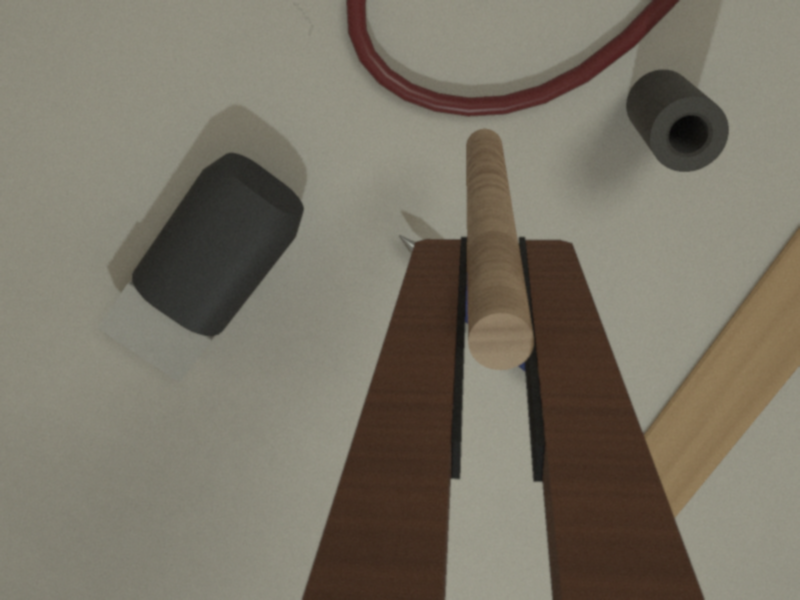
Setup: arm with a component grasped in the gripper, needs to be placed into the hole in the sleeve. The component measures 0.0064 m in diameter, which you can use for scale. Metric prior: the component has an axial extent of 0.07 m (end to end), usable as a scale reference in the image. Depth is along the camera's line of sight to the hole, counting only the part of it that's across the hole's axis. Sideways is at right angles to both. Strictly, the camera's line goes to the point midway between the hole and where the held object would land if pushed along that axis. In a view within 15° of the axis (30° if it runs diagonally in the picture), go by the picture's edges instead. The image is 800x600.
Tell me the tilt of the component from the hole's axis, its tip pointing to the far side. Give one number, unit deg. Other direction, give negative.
-1
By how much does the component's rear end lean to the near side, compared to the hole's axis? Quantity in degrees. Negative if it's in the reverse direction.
-1
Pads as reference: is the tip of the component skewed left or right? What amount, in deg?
1 deg left
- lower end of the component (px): (484, 146)
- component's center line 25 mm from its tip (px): (488, 192)
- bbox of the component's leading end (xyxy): [465, 128, 502, 164]
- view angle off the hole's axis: 20 deg
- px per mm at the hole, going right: 5.8
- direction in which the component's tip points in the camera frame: [0.07, -0.44, 0.90]
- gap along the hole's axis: 10.7 mm
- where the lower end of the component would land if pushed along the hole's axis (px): (483, 131)
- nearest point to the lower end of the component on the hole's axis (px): (703, 150)
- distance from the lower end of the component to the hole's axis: 37.5 mm
